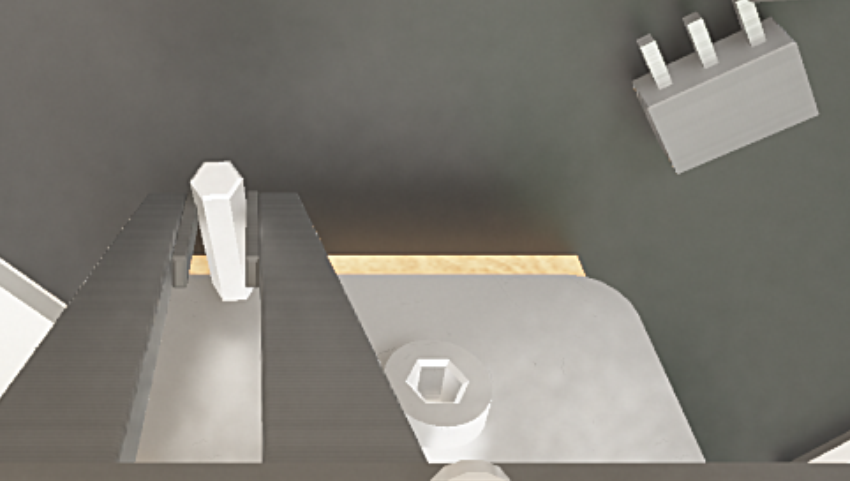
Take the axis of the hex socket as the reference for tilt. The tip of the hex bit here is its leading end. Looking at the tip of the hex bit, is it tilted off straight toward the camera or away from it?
Away
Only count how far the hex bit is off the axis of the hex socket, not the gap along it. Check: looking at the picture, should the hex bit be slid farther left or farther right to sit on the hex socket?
Farther right
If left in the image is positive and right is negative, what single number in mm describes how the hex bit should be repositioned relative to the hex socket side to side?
-34 mm
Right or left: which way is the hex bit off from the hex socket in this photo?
It's off to the left.
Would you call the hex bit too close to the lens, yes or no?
No
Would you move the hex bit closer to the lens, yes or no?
Yes
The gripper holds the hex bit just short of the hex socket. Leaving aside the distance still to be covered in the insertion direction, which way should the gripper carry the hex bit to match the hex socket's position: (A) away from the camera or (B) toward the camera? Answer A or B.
B
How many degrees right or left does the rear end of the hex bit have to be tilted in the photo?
2° right.
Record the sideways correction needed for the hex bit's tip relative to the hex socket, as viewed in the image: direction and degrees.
Left, 2°
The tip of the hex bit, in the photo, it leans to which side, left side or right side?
right
